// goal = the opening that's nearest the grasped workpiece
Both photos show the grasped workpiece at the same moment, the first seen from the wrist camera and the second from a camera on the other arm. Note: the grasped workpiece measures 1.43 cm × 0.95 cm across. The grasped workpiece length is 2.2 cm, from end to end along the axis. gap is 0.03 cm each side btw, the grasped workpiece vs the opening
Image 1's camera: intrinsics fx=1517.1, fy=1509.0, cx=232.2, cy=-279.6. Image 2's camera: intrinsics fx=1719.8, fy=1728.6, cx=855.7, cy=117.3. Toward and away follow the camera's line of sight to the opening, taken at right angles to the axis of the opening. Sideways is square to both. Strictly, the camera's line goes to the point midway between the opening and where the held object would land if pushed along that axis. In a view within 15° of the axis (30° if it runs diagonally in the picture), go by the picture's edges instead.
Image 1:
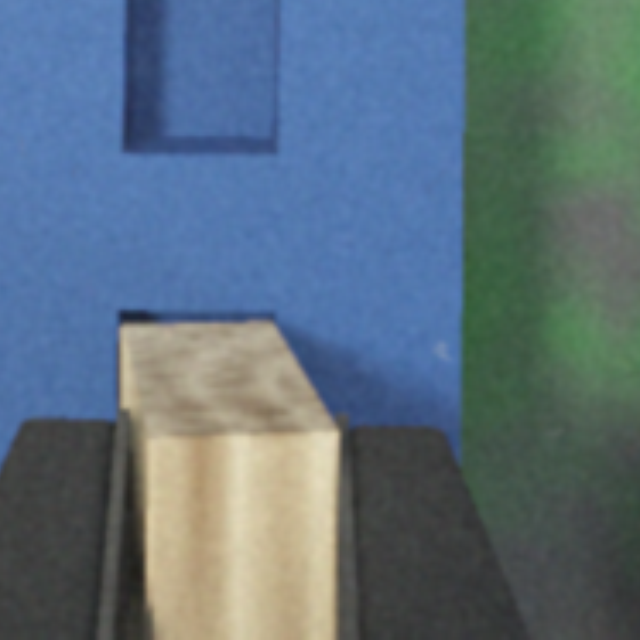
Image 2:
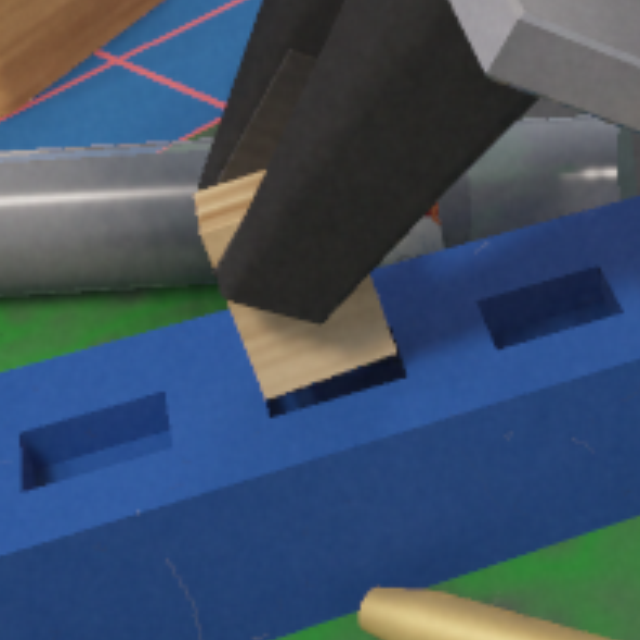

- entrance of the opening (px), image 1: (194, 429)
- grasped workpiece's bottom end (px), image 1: (195, 440)
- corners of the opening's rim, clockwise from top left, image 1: (117, 310), (275, 311), (271, 548), (112, 548)
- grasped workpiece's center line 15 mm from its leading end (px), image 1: (226, 536)
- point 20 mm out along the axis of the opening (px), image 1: (201, 590)
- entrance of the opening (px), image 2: (332, 370)
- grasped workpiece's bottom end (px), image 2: (327, 356)
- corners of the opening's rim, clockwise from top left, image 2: (257, 364), (390, 325), (408, 377), (269, 418)
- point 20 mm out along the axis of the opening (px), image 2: (292, 222)
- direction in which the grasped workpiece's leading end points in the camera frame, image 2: [0.15, 0.87, 0.47]
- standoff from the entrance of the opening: 2.0 mm
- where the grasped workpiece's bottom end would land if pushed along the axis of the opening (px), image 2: (330, 370)
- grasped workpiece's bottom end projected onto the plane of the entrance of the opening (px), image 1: (194, 427)
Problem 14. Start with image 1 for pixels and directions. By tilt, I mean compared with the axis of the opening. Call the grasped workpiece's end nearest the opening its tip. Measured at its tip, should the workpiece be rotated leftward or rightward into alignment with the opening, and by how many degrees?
Rightward, 5.5°
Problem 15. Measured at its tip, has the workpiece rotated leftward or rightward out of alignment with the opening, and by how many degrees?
Leftward, 5.5°
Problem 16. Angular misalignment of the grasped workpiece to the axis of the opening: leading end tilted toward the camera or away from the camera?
away
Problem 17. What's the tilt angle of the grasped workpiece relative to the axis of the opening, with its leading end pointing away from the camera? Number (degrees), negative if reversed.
4.0
